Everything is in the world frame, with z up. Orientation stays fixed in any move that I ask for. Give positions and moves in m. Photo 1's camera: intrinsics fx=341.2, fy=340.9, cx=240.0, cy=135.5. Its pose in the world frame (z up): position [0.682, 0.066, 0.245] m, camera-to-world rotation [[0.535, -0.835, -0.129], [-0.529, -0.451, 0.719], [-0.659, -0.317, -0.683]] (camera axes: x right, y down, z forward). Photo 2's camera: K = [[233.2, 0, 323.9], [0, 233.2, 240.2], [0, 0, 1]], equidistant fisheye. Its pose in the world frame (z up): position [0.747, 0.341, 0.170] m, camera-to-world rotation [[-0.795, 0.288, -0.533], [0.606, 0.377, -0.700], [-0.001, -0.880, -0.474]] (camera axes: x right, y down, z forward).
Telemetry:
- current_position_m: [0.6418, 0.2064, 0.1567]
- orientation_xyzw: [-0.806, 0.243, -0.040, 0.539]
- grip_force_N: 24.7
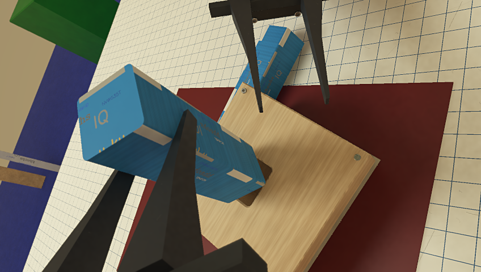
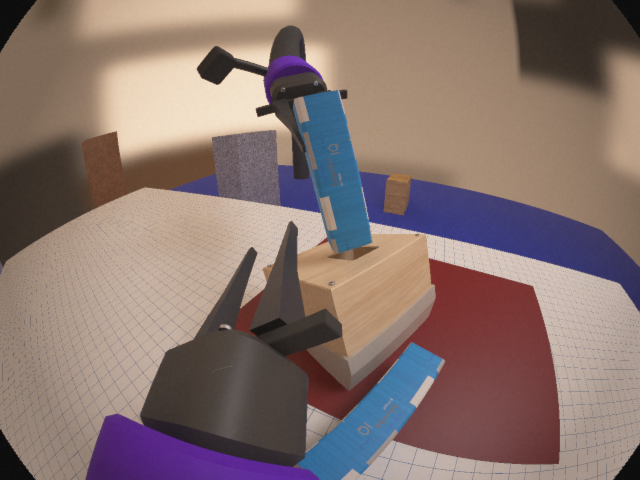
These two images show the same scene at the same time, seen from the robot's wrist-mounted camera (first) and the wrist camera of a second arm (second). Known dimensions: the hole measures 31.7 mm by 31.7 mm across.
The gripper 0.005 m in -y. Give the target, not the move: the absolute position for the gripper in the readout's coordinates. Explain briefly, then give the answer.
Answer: Now at [0.6418, 0.2064, 0.1567]
Move by [0.0000, -0.0050, 0.0000]
x: 0.6418 + 0.0000 = 0.6418
y: 0.2064 - 0.0050 = 0.2014
z: 0.1567 + 0.0000 = 0.1567
Answer: [0.6418, 0.2014, 0.1567]
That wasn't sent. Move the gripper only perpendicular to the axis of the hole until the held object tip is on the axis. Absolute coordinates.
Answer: [0.6404, 0.2064, 0.1567]
